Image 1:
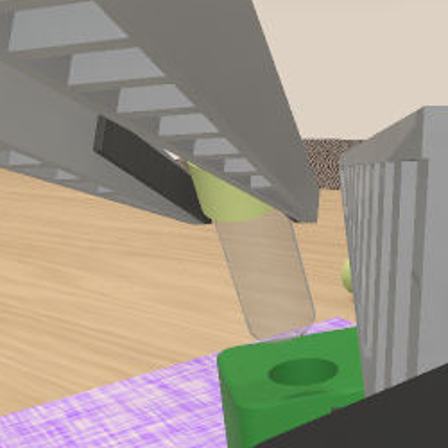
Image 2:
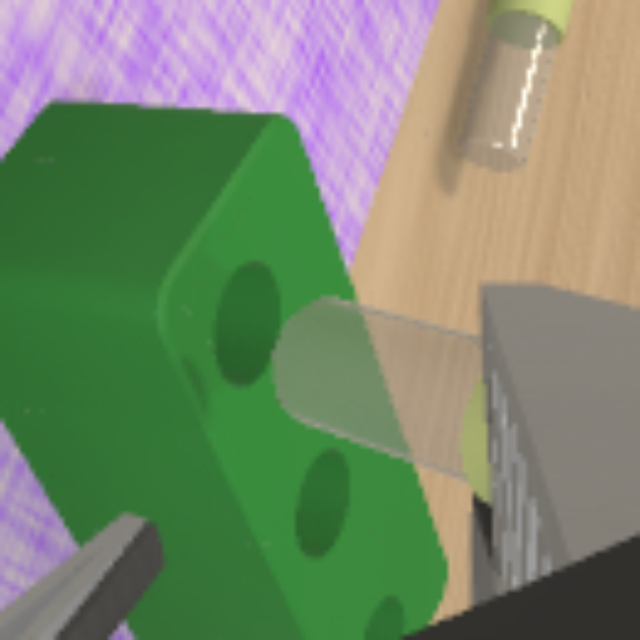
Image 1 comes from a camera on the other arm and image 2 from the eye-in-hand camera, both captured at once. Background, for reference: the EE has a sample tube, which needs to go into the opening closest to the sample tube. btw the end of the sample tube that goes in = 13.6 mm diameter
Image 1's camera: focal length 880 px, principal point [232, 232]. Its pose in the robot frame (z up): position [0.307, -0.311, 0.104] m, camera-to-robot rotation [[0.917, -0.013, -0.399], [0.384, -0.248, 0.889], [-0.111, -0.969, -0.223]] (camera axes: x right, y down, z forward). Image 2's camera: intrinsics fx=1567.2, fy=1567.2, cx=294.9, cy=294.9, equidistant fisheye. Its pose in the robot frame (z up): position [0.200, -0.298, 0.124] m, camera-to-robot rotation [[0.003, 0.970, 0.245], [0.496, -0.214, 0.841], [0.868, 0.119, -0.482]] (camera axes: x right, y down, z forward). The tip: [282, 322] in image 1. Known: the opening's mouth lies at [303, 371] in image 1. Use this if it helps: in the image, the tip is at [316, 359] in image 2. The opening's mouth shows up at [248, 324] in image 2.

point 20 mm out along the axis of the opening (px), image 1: [294, 278]
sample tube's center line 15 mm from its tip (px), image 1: [264, 260]
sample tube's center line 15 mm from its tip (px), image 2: [415, 390]
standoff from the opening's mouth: 13.8 mm
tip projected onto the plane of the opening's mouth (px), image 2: [207, 341]
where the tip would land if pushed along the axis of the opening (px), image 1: [289, 388]

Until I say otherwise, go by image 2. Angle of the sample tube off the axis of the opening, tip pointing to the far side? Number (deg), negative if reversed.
19.9

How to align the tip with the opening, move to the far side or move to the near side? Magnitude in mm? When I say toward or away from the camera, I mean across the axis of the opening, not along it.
8.3 mm to the far side

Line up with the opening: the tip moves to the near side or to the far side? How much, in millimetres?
8.3 mm to the far side

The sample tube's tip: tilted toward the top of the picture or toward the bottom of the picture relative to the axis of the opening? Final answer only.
up

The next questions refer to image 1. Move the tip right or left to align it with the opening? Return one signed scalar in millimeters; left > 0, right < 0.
-3.2

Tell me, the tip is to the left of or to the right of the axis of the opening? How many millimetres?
3.2 mm left
